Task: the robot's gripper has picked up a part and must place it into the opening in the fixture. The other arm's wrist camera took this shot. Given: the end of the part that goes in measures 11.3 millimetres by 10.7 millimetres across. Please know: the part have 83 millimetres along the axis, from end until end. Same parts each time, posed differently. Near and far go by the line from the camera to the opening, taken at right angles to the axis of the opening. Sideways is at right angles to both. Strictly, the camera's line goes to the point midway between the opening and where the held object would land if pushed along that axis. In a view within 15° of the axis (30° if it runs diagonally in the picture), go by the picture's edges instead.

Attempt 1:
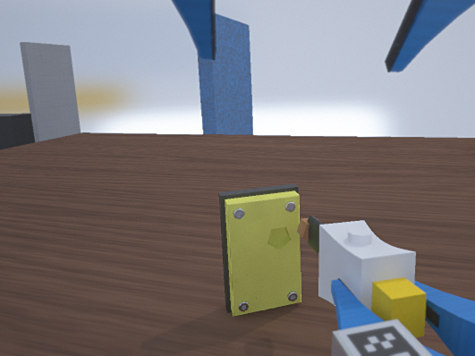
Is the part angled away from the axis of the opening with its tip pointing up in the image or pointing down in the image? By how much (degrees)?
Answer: 3 degrees down
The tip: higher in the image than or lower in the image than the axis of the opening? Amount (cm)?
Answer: 0.8 cm higher
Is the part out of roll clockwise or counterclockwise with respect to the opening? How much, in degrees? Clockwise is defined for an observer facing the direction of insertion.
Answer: 3 degrees clockwise
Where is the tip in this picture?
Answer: (306, 226)
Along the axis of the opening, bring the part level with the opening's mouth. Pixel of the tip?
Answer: (301, 221)

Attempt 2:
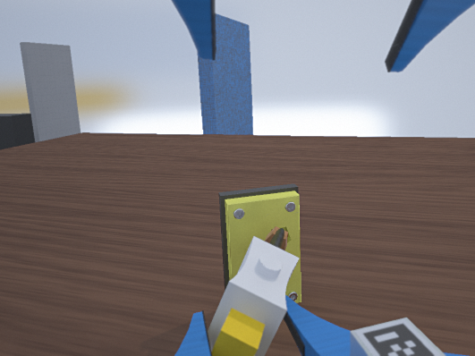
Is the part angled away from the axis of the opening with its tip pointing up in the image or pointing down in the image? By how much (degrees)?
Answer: 1 degree up
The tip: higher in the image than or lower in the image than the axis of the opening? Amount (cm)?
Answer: 0.3 cm higher
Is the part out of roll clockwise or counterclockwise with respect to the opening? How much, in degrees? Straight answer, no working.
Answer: 24 degrees clockwise
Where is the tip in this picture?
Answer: (278, 236)
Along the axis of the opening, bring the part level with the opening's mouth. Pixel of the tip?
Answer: (275, 232)

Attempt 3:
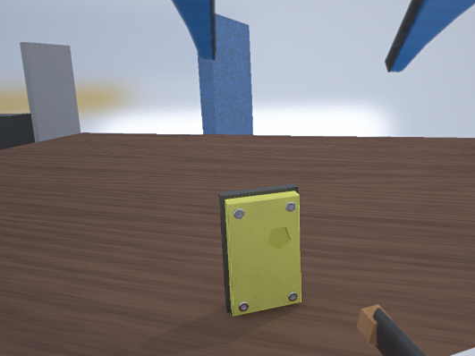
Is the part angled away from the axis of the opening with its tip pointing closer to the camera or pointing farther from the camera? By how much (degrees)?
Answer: 0 degrees
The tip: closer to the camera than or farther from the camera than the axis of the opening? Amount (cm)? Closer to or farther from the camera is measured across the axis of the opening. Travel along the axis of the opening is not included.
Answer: 1.1 cm farther
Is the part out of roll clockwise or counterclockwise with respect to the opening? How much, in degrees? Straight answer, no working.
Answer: 2 degrees counterclockwise
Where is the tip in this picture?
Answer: (369, 317)
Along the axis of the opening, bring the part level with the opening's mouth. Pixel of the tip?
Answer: (303, 241)

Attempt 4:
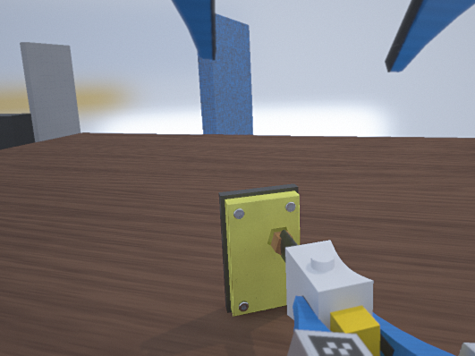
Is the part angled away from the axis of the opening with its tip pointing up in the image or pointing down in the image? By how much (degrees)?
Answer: 0 degrees
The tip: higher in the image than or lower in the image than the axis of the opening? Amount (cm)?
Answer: 0.0 cm
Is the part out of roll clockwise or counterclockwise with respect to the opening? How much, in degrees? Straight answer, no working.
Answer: 0 degrees
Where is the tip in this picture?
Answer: (280, 239)
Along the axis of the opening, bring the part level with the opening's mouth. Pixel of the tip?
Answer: (279, 237)

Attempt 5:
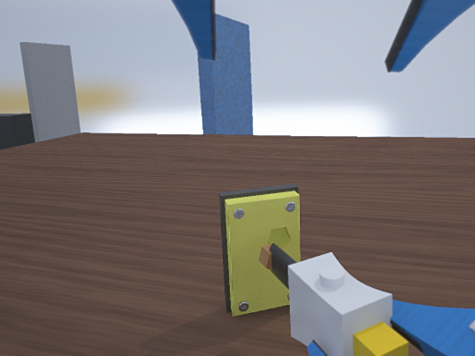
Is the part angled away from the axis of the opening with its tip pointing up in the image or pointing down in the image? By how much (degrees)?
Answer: 0 degrees
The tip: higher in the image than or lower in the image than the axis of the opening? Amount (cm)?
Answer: 0.2 cm lower
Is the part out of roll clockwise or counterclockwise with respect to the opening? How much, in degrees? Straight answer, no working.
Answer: 1 degree counterclockwise
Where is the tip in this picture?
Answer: (268, 253)
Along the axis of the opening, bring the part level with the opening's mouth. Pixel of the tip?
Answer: (262, 243)
